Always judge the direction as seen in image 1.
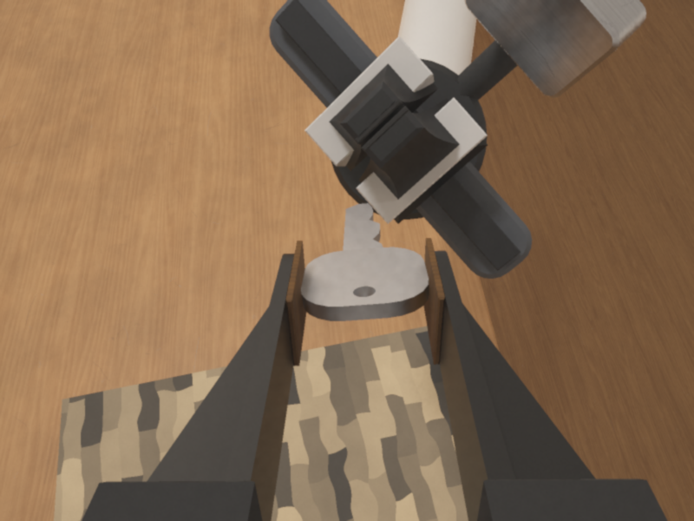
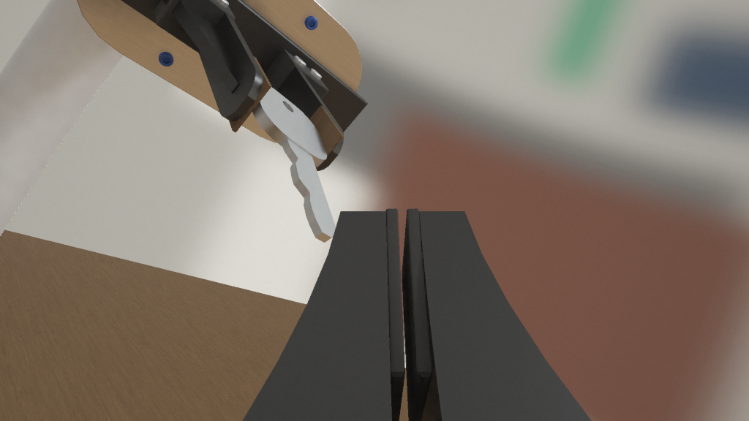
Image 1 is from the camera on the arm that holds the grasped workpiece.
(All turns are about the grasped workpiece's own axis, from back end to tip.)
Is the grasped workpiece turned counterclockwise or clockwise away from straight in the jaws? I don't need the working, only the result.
Counterclockwise
